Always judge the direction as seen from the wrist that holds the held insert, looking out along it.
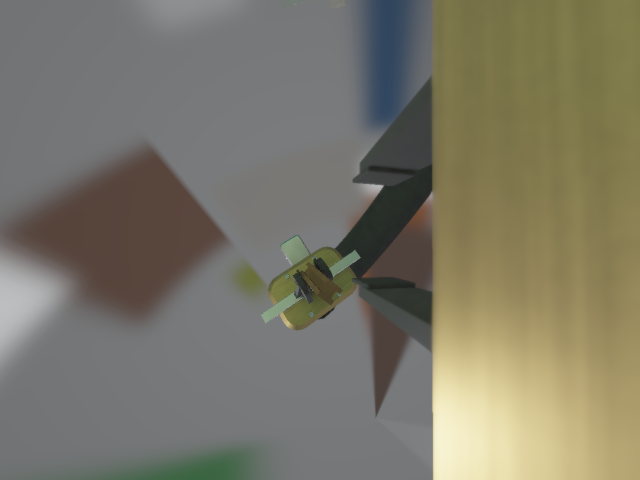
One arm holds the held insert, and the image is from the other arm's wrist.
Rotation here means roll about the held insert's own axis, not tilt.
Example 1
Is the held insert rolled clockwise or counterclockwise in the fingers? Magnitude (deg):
Clockwise, 19 degrees
